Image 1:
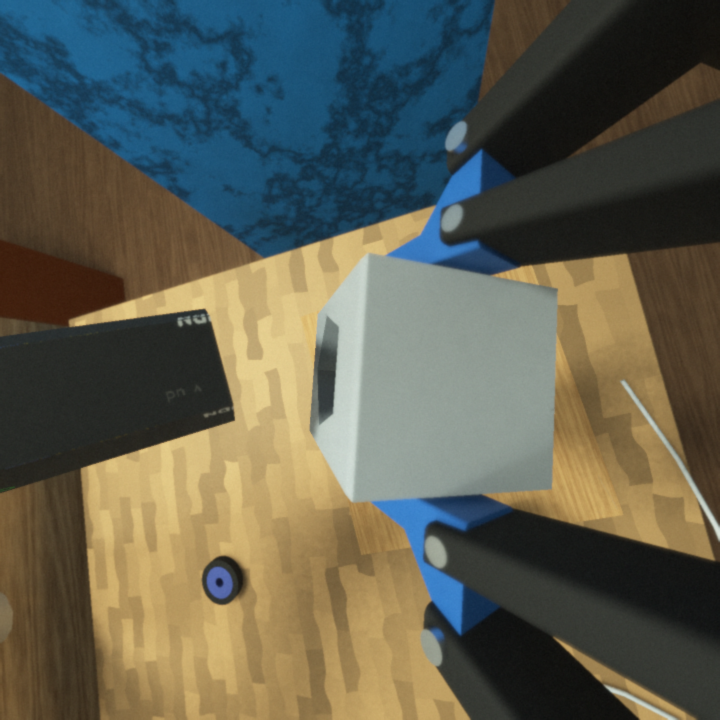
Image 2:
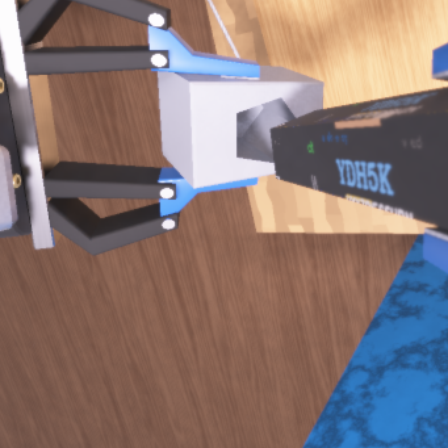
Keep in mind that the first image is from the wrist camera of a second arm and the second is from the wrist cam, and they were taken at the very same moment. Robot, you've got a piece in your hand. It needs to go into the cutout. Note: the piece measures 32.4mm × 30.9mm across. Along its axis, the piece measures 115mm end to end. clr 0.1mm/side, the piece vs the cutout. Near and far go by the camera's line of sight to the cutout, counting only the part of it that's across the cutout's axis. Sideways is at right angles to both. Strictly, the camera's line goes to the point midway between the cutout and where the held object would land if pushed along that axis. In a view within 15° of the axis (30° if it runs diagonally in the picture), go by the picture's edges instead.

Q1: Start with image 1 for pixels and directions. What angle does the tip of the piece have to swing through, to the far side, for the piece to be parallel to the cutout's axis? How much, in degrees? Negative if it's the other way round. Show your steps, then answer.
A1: If it were straight, the piece would be seen about 99° from end-on
It's seen about 88° from end-on
Its back end leans 99 - 88 = 11° to the near side, so its tip points to the far side
Answer: -11

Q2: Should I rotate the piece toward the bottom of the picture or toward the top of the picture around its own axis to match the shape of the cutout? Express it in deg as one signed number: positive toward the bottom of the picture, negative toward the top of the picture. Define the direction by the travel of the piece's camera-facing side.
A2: 1

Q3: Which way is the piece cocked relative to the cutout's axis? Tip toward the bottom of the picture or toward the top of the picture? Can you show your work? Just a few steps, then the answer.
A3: Tip at [220, 363]
30 mm back along its center line: [71, 396]
If it were straight, that would be at [80, 354]
The difference has a component of 41.1 px toward the bottom of the picture
At about 4.45 px/mm, that's 41.1 / 4.45 = 9.2 mm
Its back end leans asin(9.2 / 30) = 18° that way, so its tip points toward the top of the picture
Answer: up

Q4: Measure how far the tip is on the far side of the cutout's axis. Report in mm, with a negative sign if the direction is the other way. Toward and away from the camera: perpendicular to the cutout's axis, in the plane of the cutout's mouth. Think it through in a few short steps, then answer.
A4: Image 1: tip at [220, 363], cutout at [326, 369]
Image 2: tip at [307, 149], cutout at [268, 132]
Let g be the gap along the axis, d the offset away from image 1's camera, and s the offset downward in image 1
s ≈ 0.2 mm
In image 1 it looks 27.7 mm out along the axis: 0.99 g + 0.17 d = 27.7
In image 2 it looks 16.2 mm out along the axis: 0.5 g + 0.7 d - 0.51 s = 16.2
Solving: g = 27.3 mm, d = 3.8 mm
Answer: 3.8
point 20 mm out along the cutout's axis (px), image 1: [249, 364]
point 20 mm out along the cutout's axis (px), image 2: [290, 145]
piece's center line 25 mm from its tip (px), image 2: [329, 150]
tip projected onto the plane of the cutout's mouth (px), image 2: [276, 131]
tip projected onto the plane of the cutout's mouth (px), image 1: [323, 370]
